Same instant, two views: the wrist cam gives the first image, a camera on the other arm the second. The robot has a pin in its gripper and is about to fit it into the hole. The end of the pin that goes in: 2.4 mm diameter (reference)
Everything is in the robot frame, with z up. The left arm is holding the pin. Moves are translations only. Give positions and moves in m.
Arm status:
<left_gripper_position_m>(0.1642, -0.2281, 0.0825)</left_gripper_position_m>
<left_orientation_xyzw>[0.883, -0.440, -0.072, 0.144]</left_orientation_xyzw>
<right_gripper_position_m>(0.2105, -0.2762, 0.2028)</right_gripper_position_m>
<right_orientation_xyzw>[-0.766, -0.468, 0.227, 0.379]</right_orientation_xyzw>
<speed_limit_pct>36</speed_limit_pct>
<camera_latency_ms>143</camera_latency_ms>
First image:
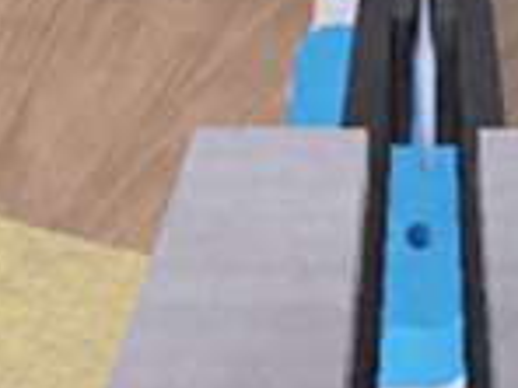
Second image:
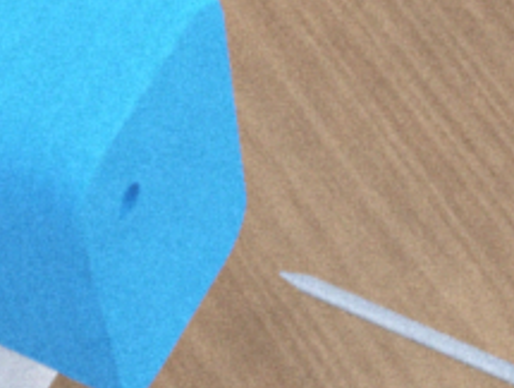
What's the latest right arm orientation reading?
[-0.766, -0.468, 0.227, 0.379]
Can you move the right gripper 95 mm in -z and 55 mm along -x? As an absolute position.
(0.1555, -0.2762, 0.1078)
